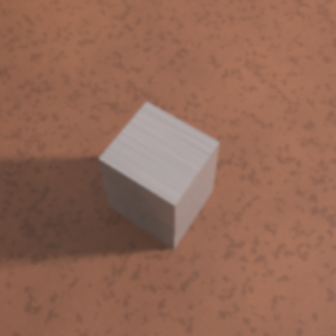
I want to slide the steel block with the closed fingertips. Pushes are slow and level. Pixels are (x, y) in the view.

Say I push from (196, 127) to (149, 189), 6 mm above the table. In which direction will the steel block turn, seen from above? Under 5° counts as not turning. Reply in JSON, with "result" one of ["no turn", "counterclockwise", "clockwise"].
{"result": "counterclockwise"}
